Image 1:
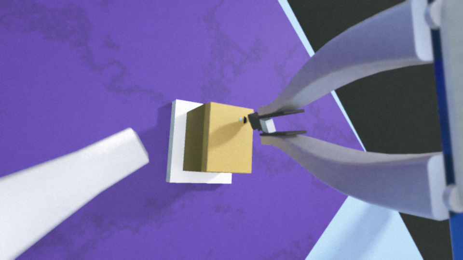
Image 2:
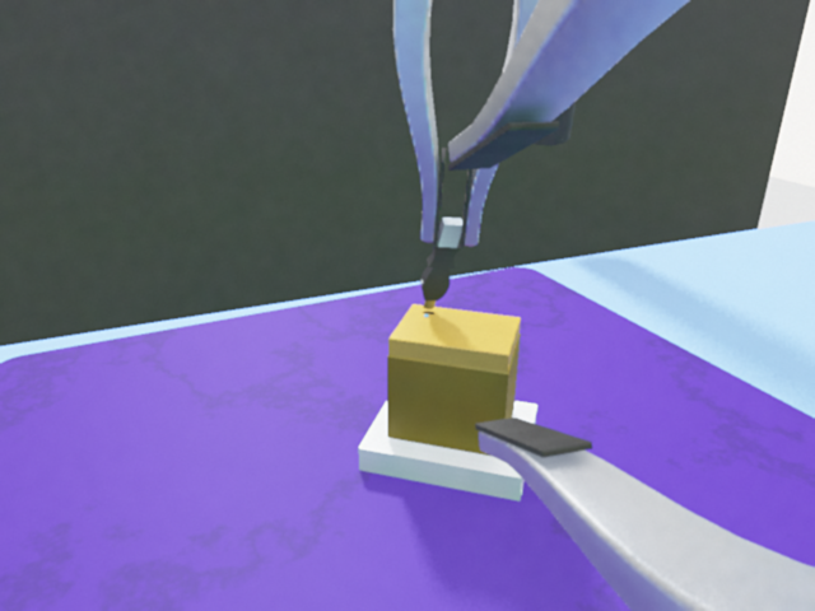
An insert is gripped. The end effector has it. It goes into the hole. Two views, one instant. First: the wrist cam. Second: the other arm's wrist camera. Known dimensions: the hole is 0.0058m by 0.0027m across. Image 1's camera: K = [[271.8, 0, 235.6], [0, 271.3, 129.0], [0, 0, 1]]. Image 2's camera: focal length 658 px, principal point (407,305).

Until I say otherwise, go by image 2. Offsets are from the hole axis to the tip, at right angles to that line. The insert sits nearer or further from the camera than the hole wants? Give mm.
Further, 3 mm.

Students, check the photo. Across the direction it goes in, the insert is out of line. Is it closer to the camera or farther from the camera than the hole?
Farther

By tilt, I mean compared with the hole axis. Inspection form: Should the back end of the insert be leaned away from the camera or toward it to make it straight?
The back end should be leaned 19° away from the camera.

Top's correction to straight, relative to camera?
19° away from the camera.

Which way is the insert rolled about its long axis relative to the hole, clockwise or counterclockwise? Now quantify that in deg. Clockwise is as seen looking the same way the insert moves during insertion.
Unclear from this view: somewhere between 2° counterclockwise and 42° counterclockwise. A closer look or another angle would help.

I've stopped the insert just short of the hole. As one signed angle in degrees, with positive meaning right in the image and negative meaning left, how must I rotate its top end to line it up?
-11°

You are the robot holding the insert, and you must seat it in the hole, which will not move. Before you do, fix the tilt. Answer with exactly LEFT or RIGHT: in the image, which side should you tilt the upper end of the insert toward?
LEFT
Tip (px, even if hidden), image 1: (249,118)
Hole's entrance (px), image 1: (245,120)
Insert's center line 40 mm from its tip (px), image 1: (265,124)
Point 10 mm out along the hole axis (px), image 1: (252,118)
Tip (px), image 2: (427,307)
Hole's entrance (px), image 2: (428,312)
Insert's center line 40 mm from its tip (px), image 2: (447,238)
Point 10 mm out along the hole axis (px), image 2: (429,292)
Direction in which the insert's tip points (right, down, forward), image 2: [-0.19, 0.71, 0.68]
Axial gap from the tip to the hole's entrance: 1 mm
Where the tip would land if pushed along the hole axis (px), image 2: (427,309)
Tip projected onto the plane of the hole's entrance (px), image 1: (248,118)

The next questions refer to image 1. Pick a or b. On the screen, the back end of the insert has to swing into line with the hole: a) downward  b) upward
b

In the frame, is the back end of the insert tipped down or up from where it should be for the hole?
down
